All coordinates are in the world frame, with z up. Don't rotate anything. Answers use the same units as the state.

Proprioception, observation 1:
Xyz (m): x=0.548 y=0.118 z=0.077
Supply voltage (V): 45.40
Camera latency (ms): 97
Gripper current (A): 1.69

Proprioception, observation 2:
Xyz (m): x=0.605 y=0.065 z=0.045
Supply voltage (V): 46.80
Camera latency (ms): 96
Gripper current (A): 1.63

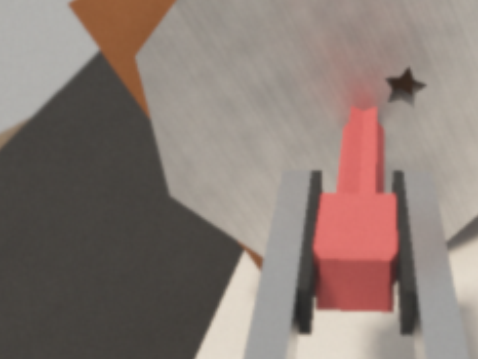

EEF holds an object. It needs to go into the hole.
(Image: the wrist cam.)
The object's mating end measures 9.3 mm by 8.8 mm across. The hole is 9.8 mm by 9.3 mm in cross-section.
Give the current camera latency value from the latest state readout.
96 ms
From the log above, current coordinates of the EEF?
x=0.605 y=0.065 z=0.045
